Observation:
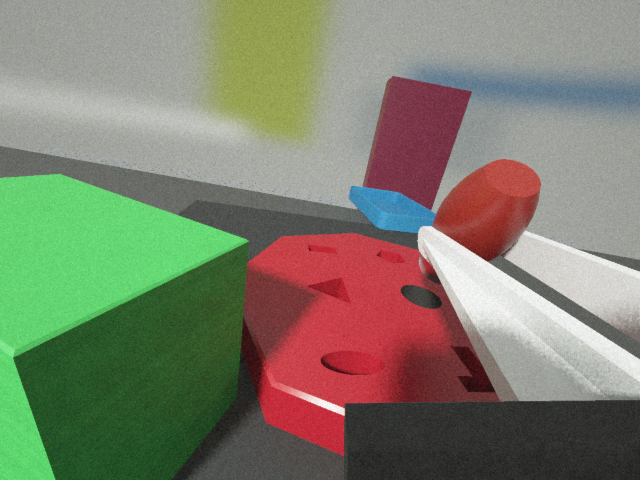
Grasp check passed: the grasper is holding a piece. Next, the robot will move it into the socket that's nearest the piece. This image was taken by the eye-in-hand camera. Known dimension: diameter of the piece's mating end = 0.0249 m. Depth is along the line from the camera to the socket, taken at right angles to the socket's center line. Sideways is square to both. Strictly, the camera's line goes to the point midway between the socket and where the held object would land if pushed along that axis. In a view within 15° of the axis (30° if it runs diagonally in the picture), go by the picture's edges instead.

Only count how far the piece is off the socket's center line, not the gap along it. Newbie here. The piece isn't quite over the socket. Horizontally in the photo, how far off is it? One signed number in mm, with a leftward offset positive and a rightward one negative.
-4.1 mm
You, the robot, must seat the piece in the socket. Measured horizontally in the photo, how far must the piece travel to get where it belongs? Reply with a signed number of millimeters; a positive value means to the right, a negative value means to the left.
-4.1 mm
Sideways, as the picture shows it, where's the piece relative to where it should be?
Too far right
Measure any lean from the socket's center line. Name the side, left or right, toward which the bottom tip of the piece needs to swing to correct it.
right
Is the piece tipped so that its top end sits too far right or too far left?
right
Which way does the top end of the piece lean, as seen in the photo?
Right
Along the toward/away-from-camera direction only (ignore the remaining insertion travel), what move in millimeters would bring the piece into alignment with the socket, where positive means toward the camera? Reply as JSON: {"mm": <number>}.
{"mm": -4.1}
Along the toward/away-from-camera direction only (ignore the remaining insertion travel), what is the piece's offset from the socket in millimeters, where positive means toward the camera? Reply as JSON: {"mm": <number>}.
{"mm": 4.1}
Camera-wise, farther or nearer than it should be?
Nearer
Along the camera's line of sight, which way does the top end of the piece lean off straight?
Toward the camera
